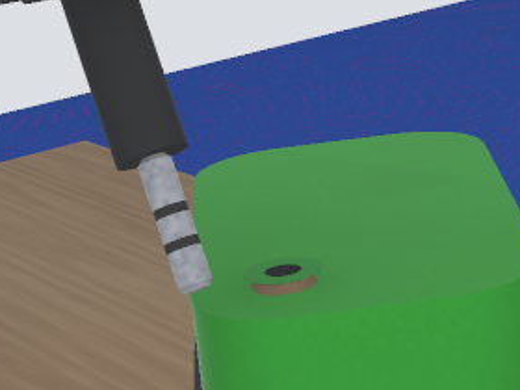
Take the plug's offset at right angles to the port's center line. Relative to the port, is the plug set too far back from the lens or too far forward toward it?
Too far forward toward the lens, 4.4 mm.
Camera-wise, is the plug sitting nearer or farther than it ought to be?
nearer
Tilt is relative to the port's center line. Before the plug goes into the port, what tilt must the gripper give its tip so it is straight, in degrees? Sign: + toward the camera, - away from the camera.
-24.0°
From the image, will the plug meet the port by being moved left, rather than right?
No
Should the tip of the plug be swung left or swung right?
It should be swung left.
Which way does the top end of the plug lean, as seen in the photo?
Left
